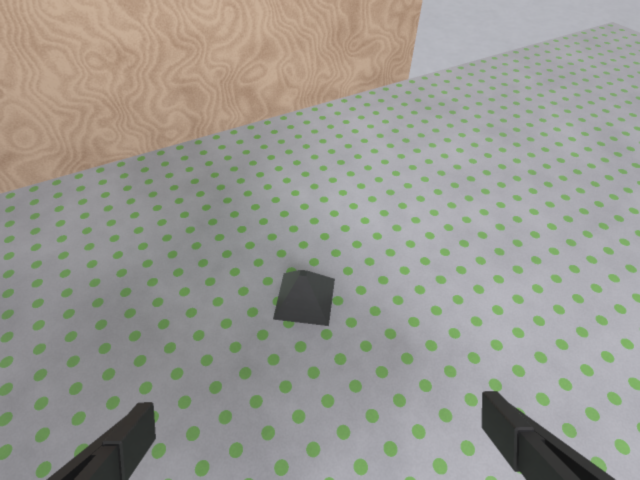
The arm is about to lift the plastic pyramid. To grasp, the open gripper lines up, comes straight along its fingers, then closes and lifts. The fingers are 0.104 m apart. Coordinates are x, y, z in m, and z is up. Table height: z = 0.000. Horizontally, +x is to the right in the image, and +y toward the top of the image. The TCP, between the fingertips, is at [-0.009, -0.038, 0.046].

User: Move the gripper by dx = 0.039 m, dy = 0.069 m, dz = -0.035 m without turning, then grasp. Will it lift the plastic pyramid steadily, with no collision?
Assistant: No

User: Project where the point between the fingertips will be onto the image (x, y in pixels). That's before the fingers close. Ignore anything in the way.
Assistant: [397, 288]

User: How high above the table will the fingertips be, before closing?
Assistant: 0.011 m

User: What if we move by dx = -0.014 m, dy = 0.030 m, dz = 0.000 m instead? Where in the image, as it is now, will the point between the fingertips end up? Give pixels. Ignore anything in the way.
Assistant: [281, 327]
